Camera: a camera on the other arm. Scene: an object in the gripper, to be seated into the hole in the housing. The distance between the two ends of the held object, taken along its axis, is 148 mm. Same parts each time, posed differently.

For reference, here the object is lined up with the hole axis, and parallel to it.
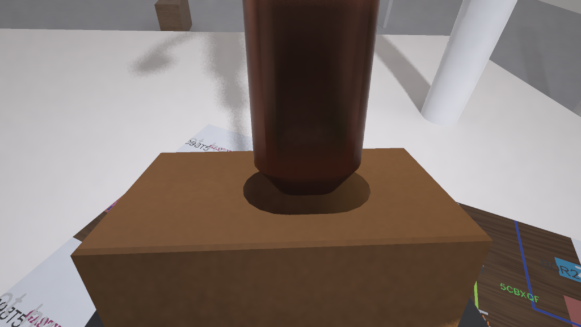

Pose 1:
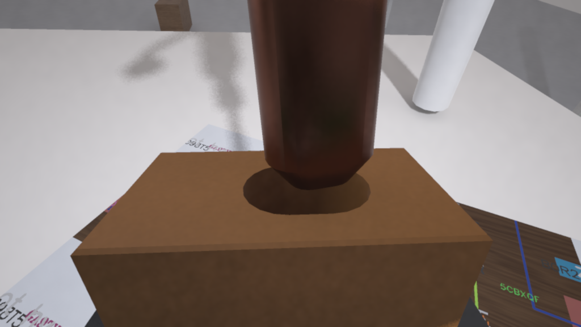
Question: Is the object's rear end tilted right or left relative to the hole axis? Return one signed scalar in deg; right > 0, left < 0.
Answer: -3

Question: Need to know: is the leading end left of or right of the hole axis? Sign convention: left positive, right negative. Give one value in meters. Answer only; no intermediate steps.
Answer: -0.0018

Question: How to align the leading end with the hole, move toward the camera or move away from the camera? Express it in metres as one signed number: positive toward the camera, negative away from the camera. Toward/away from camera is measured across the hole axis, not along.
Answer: -0.0002

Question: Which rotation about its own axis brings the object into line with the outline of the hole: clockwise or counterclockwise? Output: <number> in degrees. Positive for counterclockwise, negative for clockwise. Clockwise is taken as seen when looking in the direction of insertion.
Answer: -9

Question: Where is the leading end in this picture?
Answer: (319, 176)

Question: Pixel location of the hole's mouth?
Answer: (306, 185)

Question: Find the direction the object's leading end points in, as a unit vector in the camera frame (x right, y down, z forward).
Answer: [0.05, 0.88, 0.48]

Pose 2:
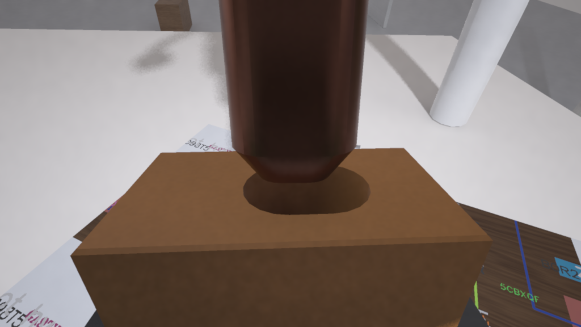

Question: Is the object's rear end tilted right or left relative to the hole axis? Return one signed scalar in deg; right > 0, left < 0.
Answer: 0

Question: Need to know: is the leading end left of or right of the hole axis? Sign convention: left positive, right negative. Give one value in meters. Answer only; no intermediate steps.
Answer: 0.0017

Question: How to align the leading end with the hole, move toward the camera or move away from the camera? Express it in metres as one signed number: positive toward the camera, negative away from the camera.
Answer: -0.0043

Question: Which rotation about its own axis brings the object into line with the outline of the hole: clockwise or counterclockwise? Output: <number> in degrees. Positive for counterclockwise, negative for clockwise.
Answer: 2

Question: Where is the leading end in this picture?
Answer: (294, 172)

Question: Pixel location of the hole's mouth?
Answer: (306, 185)

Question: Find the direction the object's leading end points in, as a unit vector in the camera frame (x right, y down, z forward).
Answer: [0.00, 0.93, 0.38]

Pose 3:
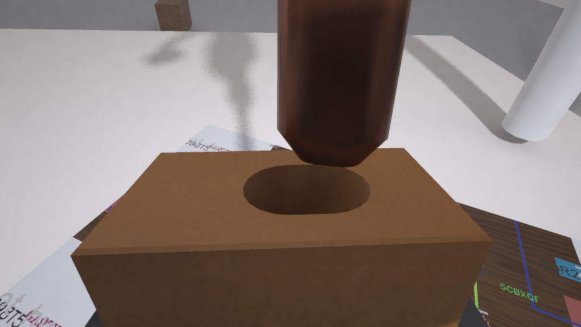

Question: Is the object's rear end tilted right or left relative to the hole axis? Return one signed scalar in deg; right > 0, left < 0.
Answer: 1

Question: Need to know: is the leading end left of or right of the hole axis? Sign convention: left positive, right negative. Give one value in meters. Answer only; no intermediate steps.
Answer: -0.0031

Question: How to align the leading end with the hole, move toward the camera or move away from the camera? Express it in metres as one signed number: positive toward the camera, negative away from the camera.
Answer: 0.0006

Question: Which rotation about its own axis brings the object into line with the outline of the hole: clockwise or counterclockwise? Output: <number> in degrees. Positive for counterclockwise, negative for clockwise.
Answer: 14

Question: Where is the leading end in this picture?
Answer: (329, 157)

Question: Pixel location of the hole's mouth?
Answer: (306, 185)

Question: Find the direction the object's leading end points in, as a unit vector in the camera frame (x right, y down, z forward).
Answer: [-0.03, 0.91, 0.41]

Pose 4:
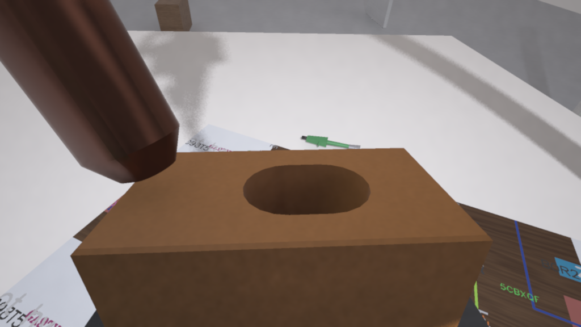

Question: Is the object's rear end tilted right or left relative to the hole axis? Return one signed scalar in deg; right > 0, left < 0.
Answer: -19

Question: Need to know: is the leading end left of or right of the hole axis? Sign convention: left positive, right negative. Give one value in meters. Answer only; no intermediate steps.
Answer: 0.0213

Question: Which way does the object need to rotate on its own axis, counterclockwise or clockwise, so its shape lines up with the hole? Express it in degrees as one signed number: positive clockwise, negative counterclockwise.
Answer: -28

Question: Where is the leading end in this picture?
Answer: (148, 170)

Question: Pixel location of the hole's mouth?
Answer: (306, 185)

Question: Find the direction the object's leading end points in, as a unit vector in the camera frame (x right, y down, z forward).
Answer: [0.35, 0.85, 0.40]

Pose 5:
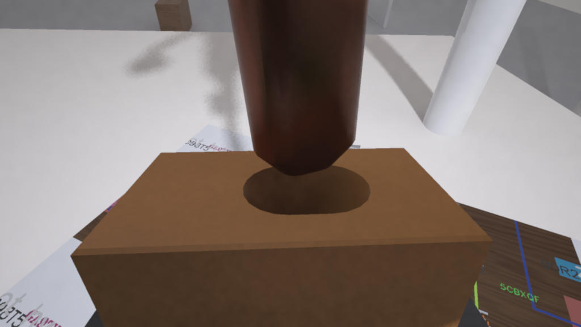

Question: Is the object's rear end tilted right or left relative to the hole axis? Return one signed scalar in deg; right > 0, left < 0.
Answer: -2

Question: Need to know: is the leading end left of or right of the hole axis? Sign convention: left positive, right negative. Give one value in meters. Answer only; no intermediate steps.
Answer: 0.0003

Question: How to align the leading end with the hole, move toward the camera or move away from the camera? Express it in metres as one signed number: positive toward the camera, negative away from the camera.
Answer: 0.0028

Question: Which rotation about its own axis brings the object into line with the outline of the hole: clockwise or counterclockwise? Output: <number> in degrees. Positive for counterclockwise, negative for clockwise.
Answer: -15

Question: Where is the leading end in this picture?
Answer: (305, 160)

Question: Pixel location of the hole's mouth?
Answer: (306, 185)

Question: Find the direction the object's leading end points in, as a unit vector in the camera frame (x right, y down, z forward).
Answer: [0.05, 0.79, 0.61]
